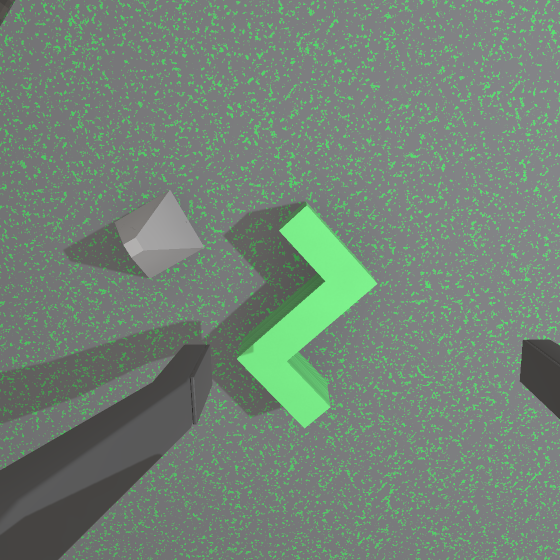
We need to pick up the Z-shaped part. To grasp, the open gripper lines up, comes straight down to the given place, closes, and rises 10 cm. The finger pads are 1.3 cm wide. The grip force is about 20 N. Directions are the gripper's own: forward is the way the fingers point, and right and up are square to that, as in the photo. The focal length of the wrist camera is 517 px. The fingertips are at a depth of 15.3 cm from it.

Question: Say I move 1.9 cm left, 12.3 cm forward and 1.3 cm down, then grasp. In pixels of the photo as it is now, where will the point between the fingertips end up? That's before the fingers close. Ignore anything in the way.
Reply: [299, 301]

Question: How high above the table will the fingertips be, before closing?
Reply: 0.8 cm

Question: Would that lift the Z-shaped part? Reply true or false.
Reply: true

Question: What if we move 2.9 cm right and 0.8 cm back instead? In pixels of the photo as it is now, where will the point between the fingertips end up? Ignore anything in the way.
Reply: [472, 371]

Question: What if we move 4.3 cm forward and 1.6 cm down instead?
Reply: [349, 361]

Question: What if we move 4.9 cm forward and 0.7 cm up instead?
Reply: [348, 299]

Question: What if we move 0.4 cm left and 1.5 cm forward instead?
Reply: [347, 345]

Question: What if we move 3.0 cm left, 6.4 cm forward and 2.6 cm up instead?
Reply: [271, 245]

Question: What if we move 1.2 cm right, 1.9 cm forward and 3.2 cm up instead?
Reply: [394, 245]
